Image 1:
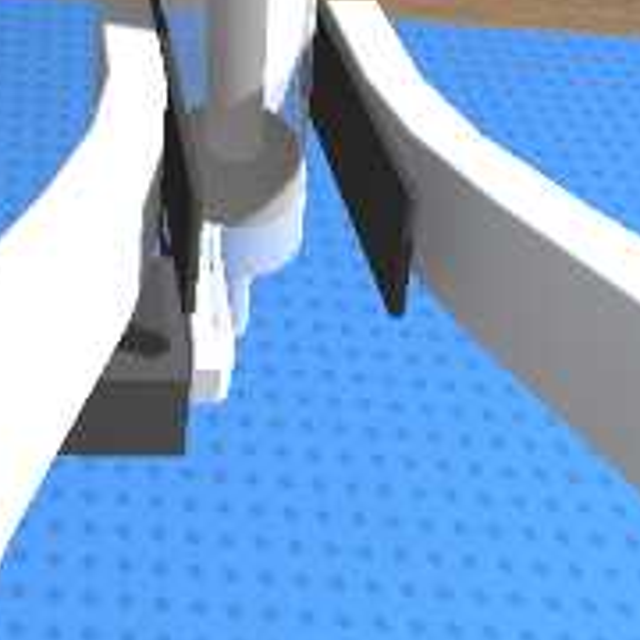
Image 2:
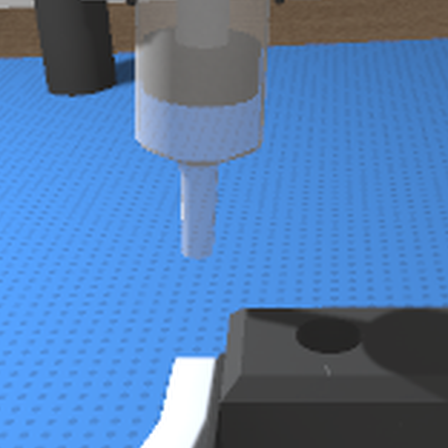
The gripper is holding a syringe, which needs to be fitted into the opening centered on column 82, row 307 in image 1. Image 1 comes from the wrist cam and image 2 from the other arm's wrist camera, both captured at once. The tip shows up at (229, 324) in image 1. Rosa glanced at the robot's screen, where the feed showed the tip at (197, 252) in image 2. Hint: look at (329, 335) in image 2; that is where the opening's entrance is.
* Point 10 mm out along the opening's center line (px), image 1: (84, 252)
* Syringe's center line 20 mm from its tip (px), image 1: (232, 202)
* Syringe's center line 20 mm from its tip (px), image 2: (200, 112)
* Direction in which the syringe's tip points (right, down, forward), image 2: [-0.05, 0.89, 0.45]
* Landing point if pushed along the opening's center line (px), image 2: (200, 300)
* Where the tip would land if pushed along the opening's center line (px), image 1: (224, 366)
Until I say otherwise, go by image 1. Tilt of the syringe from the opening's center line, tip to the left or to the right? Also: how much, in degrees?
4 deg right
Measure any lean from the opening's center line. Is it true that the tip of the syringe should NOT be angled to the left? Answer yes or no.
no
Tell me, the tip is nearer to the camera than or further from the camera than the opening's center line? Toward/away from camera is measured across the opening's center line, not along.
Nearer
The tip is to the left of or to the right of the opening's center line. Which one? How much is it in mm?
19 mm right
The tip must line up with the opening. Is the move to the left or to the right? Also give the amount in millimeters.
19 mm left
